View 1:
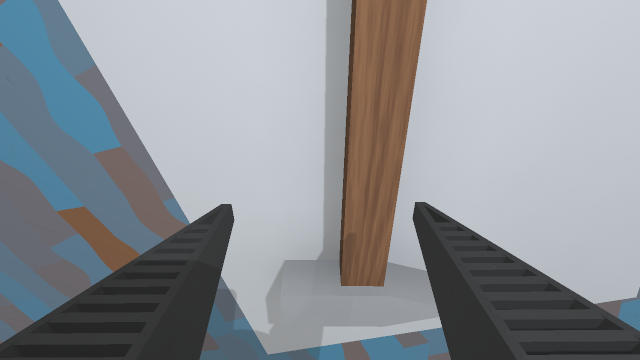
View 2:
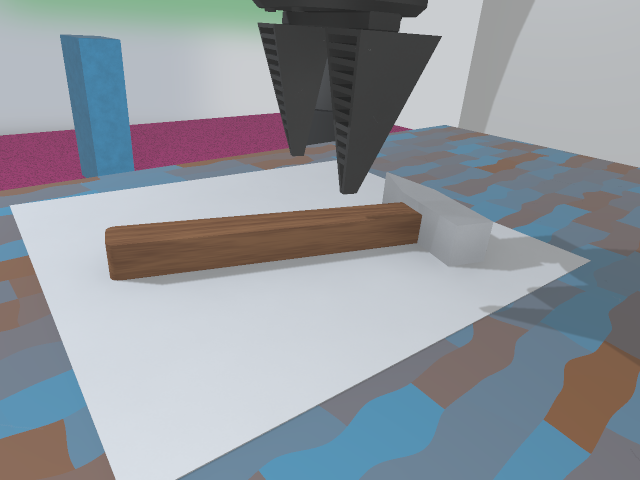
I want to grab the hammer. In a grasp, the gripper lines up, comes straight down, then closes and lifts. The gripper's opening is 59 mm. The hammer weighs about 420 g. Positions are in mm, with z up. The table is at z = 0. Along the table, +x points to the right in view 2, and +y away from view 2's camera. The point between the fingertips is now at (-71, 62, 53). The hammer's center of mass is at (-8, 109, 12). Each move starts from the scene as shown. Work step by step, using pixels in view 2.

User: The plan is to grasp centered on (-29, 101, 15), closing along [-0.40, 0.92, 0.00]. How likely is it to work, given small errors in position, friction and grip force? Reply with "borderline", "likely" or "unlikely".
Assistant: Open fingertips: (360, 200) and (410, 236)
Their height above the table: 15 mm
Way in: clear.
The fingers overlap it by 3 mm from their tips.
Width at the pads: 22 mm
Once gripped, the pads press on it head-on.
Weight: about 420 g
Center of mass: (415, 219), 23 mm horizontally from the middle of where it's gripped
The pads can hold that.
Answer: likely

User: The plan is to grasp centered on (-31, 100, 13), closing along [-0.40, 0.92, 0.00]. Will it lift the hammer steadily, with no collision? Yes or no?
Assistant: Open fingertips: (357, 204) and (406, 241)
Their height above the table: 13 mm
Way in: clear.
The fingers overlap it by 6 mm from their tips.
Width at the pads: 22 mm
Once gripped, the pads press on it head-on.
Weight: about 420 g
Center of mass: (415, 219), 26 mm horizontally from the middle of where it's gripped
The pads can hold that.
Answer: Yes

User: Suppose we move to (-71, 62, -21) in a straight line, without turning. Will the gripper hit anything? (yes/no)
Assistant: Path of the gripper's tip: (319, 171) to (310, 299)
Height above the table: 53 mm to -21 mm
After 34 mm, a finger hits the hammer at (298, 211).
Answer: yes

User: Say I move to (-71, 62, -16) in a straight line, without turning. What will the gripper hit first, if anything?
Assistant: Path of the gripper's tip: (319, 171) to (311, 291)
Height above the table: 53 mm to -16 mm
After 34 mm, a finger hits the hammer at (298, 211).
Answer: The hammer
